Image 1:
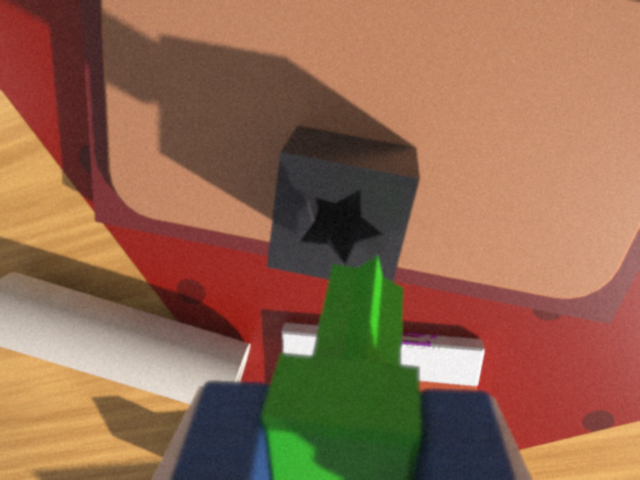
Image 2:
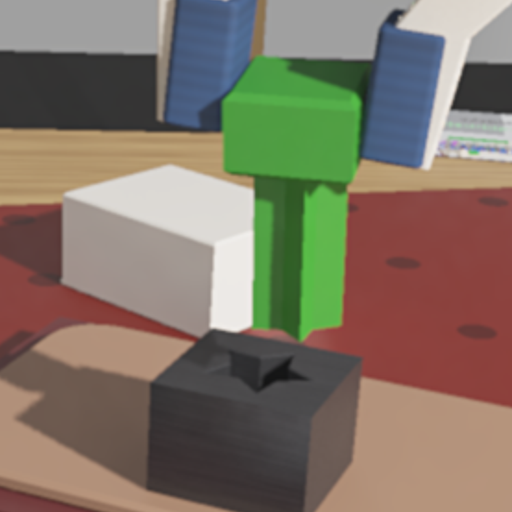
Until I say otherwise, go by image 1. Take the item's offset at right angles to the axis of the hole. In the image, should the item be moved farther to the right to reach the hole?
No

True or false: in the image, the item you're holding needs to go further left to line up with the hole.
True

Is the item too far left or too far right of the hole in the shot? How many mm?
Right, 6.7 mm

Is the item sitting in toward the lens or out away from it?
out

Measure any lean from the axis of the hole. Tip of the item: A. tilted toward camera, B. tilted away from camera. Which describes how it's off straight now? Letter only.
A

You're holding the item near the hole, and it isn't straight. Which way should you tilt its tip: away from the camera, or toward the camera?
away

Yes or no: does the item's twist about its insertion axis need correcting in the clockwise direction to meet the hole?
Yes

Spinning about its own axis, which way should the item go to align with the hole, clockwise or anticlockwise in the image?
It should go clockwise.

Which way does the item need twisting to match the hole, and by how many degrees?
Clockwise, 9°
